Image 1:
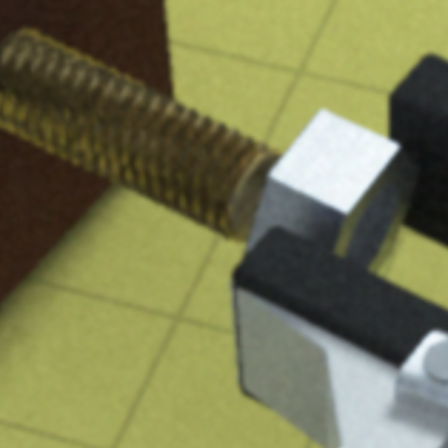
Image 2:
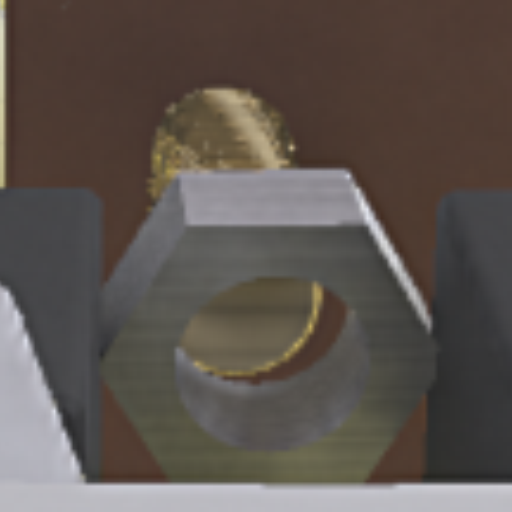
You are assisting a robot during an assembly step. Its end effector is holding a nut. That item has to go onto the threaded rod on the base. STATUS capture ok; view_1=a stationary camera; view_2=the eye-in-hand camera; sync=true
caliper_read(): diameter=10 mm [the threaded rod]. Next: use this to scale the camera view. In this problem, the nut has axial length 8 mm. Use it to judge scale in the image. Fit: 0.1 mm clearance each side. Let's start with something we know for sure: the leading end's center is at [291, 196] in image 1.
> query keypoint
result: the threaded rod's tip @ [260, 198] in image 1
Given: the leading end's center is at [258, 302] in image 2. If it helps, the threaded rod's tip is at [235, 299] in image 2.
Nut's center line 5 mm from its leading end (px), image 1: [337, 218]
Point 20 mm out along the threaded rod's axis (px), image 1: [440, 287]
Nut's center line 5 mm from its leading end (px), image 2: [266, 338]
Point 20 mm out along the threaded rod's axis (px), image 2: [248, 436]
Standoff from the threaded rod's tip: 2.8 mm
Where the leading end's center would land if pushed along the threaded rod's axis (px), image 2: [256, 285]
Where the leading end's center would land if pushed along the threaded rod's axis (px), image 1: [267, 184]
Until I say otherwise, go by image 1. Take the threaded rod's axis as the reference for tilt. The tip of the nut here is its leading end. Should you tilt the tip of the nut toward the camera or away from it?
away
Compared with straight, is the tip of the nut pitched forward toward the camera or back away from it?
The tip is pitched forward toward the camera.
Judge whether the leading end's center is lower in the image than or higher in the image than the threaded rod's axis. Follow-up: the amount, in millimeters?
Higher, 1.4 mm
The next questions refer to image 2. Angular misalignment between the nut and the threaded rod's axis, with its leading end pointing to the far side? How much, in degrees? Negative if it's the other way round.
-4
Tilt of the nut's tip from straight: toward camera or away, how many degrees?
Toward, 4°
